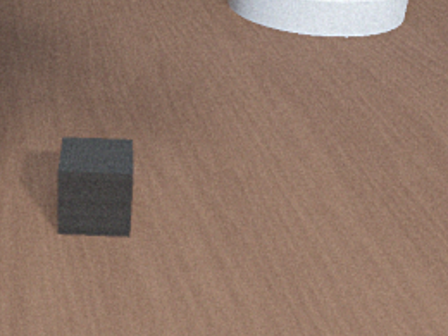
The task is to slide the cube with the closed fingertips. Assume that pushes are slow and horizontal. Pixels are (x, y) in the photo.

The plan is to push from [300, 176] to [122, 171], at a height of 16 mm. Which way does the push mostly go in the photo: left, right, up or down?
left

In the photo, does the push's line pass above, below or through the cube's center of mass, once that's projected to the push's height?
Through it

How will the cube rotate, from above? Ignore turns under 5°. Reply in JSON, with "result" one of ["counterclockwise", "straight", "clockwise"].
{"result": "straight"}
